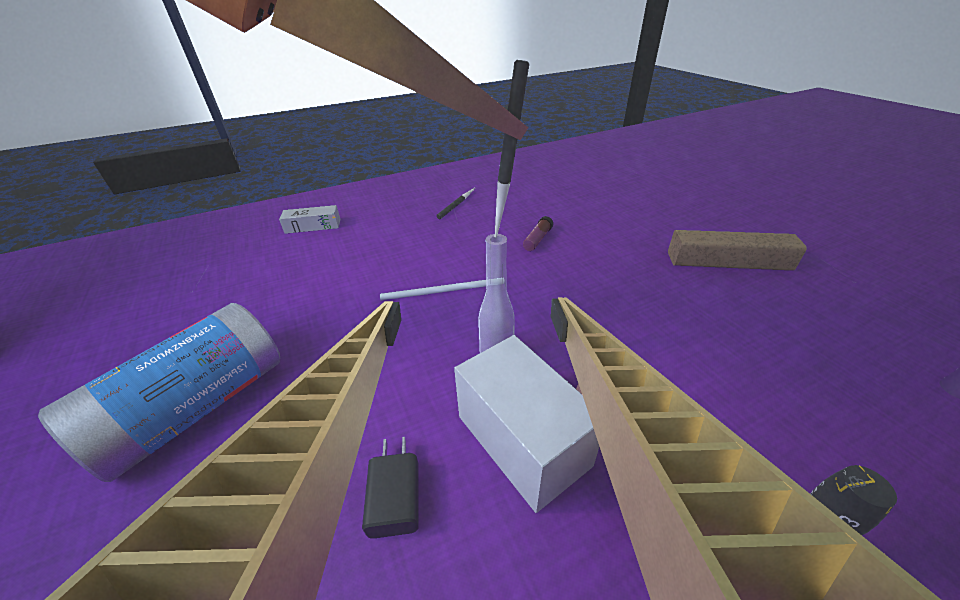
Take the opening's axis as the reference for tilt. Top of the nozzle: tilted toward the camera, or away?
Away

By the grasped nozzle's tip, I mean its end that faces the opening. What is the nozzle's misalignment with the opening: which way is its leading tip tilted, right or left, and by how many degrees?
Left, 8 degrees

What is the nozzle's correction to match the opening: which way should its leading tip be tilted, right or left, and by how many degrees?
Right, 8 degrees
